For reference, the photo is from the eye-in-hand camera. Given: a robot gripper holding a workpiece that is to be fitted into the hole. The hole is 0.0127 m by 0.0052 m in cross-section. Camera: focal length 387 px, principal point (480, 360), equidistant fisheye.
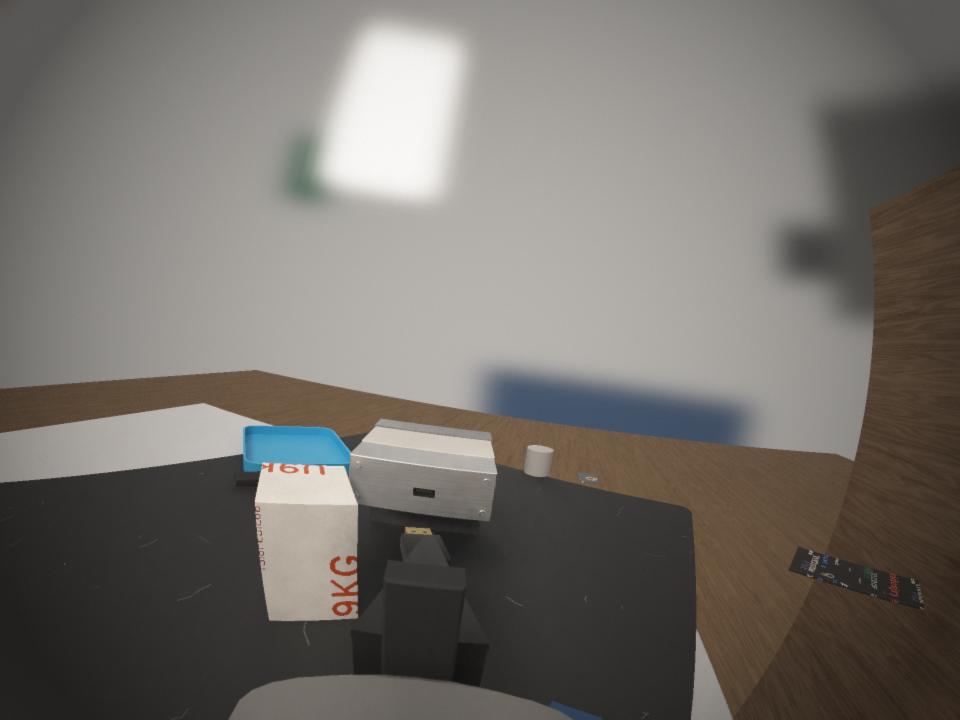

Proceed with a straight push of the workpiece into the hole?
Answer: No. Tilt the workpiece's rear end 11 deg to the left and 10 deg away from the viewer, pivoting on its tip. Shift the workpiece 1.7 mm to the left and 4.3 mm toward the viewer. Then push it straight in.
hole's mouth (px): (423, 492)
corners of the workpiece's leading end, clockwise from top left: (405, 526), (430, 528), (429, 536), (404, 535)
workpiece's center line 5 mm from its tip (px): (418, 535)
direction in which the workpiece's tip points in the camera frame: [-0.26, 0.07, 0.96]
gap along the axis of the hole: 39.0 mm
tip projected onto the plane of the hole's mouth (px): (425, 500)
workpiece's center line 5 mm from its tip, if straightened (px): (416, 536)
